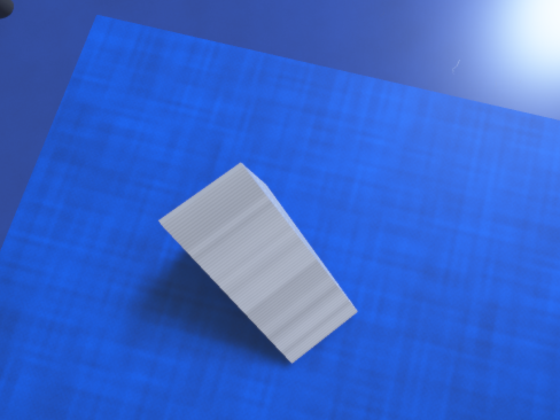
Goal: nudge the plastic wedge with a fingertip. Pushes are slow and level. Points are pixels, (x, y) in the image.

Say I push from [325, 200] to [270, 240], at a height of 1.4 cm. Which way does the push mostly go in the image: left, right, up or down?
left

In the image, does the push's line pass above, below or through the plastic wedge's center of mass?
Through it

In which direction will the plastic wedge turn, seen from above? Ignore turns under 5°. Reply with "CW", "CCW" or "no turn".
no turn
